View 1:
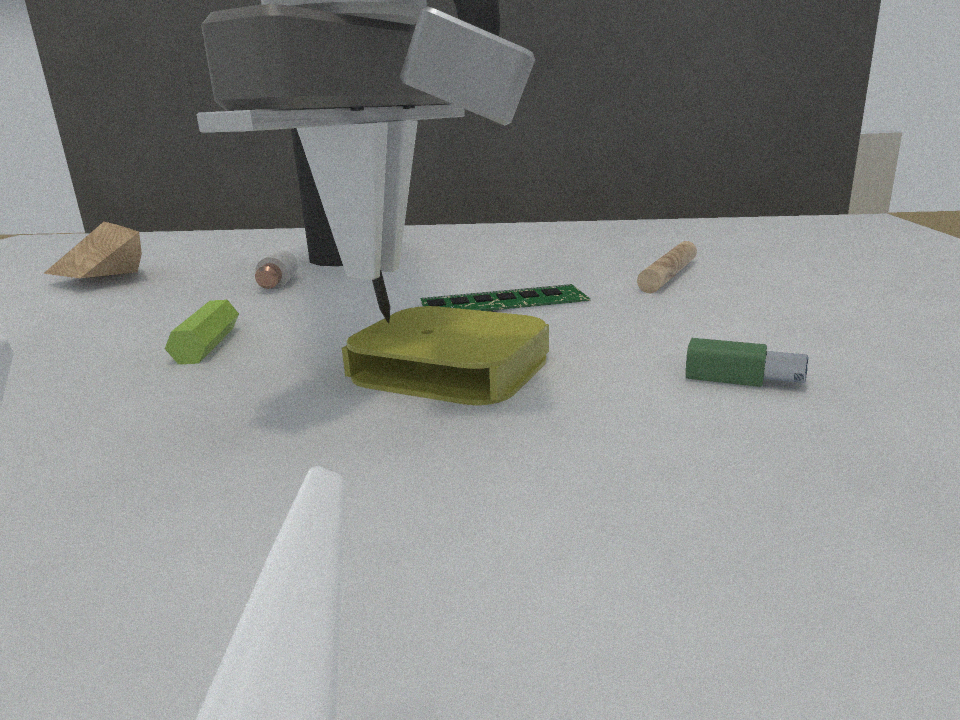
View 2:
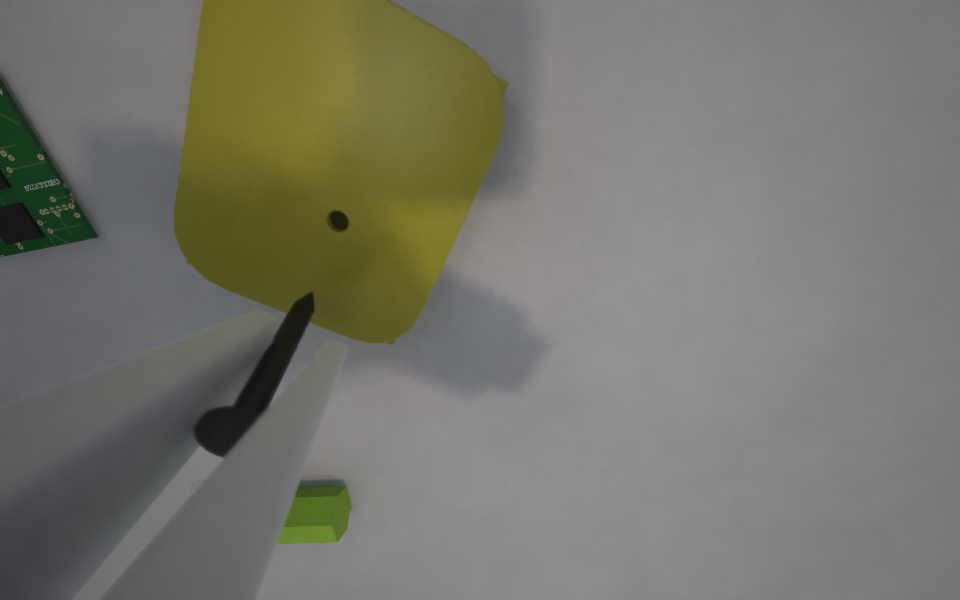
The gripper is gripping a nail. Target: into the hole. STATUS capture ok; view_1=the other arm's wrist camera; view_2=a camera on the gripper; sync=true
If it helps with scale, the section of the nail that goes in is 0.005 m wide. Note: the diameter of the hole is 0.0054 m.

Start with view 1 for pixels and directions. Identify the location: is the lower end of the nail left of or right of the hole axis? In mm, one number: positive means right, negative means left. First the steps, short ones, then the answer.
Leading end at (388, 322), hole at (427, 332)
Gap along the axis ≈ 2.2 mm
Pushed straight in, it lands at (389, 327)
Its miss has a component of 37.6 px left
Scale that way ≈ 2.26 px/mm
Offset = 37.6 / 2.26 = 16.6 mm
Answer: -16.6
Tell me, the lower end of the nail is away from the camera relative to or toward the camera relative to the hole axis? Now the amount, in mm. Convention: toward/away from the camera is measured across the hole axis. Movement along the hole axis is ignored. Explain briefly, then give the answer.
View 1: leading end at (388, 322), hole at (427, 332)
View 2: leading end at (311, 292), hole at (337, 221)
Let g be the gap along the axis, d the offset away from view 1's camera, and s the offset to the right in view 1
s ≈ -16.7 mm
In view 1 it looks 5.4 mm out along the axis: 0.95 g + 0.31 d + 0.01 s = 5.4
In view 2 it looks 15.6 mm out along the axis: 0.4 g + 0.86 d - 0.32 s = 15.6
Solving: g = 2.3 mm, d = 10.8 mm
Answer: Away, 10.8 mm
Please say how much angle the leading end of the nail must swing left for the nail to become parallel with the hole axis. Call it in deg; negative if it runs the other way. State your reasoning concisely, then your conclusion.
Leading end at (388, 322)
20 mm back along its center line: (378, 281)
If it were straight, that would be at (384, 279)
The difference has a component of 6.2 px left
At about 2.3 px/mm, that's 6.2 / 2.3 = 2.7 mm
Its back end leans asin(2.7 / 20) = 8° that way, so its leading end points right
Answer: 8
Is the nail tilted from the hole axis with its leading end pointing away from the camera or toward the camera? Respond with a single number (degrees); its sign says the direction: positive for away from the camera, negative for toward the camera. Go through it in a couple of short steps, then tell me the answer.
Leading end at (388, 322)
20 mm back along its center line: (378, 281)
If it were straight, that would be at (384, 279)
The difference has a component of 1.2 px toward the camera
At about 0.54 px/mm, that's 1.2 / 0.54 = 2.2 mm
Its back end leans asin(2.2 / 20) = 6° that way, so its leading end points away from the camera
Answer: 6
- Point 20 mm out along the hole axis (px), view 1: (423, 287)
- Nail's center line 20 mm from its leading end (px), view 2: (287, 338)
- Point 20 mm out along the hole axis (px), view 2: (301, 242)
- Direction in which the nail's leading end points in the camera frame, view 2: [-0.13, -0.51, 0.85]
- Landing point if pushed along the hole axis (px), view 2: (315, 289)
